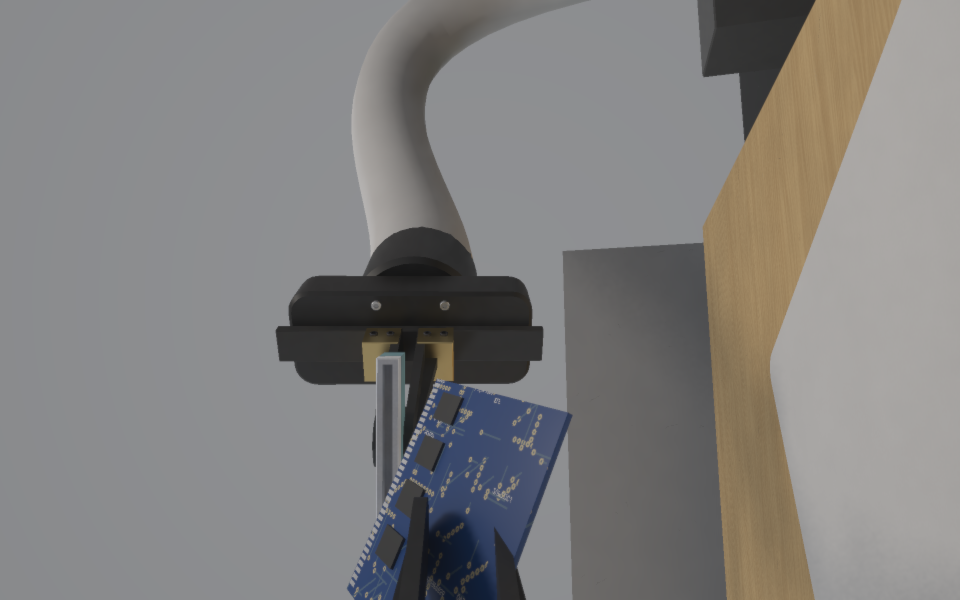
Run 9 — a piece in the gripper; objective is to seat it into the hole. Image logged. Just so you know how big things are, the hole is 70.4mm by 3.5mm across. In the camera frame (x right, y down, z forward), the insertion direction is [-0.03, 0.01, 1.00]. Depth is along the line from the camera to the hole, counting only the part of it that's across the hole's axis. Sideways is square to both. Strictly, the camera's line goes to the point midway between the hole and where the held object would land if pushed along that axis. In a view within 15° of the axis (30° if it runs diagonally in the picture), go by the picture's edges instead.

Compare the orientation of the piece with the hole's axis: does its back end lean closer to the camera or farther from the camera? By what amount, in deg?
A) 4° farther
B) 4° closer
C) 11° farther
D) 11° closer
D

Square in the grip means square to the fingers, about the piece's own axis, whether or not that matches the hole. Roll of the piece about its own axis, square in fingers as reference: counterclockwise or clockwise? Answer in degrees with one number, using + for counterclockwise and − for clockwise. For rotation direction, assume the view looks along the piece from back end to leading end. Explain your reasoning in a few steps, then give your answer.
Across its leading end, its midline runs from (350, 584) to (437, 383)
Square in the fingers, that would run from (395, 584) to (395, 375)
So it's rolled about 26° clockwise
Answer: -26

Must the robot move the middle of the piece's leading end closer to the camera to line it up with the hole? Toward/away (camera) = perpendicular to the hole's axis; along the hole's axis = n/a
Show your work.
Leading end at (395, 479), hole at (387, 468)
Gap along the axis ≈ 12.4 mm
Pushed straight in, it lands at (399, 468)
Its miss has a component of 4.5 px closer to the camera
Scale that way ≈ 2.98 px/mm
Offset = 4.5 / 2.98 = 1.5 mm
Answer: No

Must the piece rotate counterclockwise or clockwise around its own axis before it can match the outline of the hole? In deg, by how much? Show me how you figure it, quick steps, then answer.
Across its leading end, its midline runs from (350, 584) to (437, 383)
Matched to the hole, that would run from (395, 584) to (395, 375)
So it's rolled about 26° clockwise
Answer: Counterclockwise, 26°

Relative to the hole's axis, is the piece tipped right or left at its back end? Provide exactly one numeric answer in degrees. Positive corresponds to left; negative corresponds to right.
-26

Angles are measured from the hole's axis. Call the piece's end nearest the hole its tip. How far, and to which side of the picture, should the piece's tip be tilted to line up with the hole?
26° to the right

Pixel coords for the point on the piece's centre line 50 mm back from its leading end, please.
(473, 533)

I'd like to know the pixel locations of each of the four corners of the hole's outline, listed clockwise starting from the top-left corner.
(382, 364), (392, 364), (392, 573), (382, 573)

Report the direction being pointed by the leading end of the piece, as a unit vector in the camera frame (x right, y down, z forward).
[-0.50, 0.01, 0.87]

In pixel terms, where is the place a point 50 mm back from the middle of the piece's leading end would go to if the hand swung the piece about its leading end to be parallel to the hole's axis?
(372, 545)
